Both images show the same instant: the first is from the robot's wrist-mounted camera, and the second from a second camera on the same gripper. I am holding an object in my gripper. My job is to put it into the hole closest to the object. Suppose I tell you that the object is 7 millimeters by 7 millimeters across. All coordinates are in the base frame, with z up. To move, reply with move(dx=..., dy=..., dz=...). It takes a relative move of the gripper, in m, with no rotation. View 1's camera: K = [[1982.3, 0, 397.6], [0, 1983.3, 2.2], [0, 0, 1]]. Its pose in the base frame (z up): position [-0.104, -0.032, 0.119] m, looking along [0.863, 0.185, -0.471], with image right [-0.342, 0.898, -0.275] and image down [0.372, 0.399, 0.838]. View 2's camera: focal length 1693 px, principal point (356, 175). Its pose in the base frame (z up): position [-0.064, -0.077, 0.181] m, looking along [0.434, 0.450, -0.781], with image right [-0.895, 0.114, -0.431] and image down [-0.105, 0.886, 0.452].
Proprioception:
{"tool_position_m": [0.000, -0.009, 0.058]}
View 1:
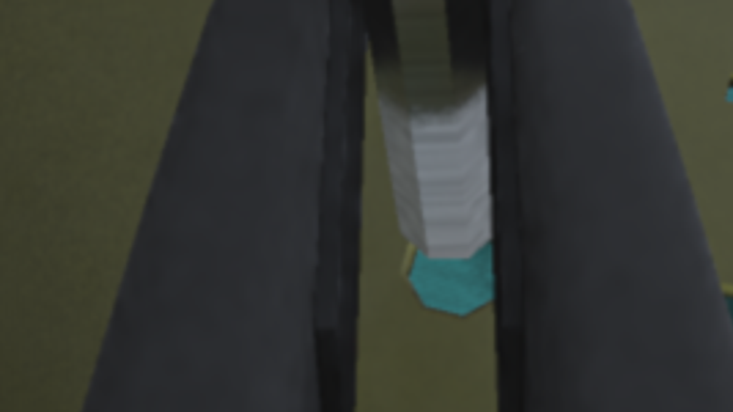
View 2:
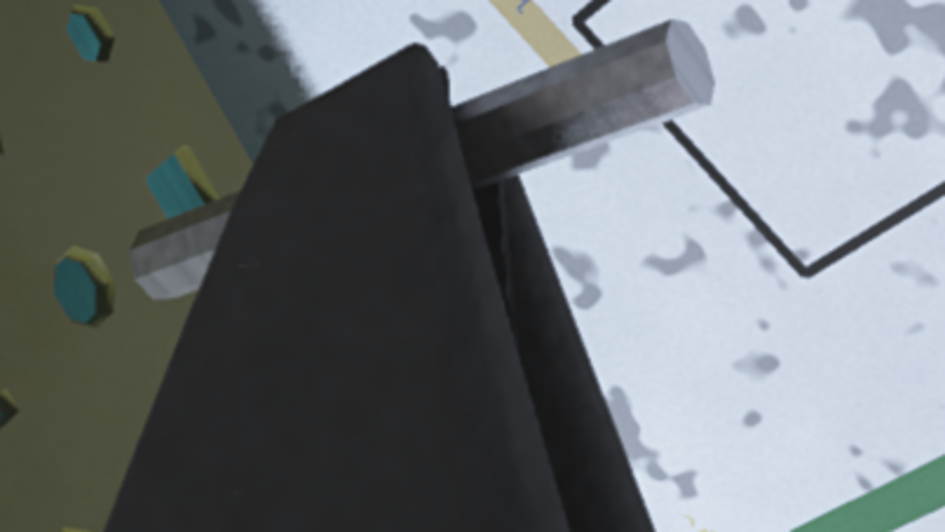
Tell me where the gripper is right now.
[0.000, -0.009, 0.058]
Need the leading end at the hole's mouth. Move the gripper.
move(dx=0.010, dy=0.005, dz=-0.001)
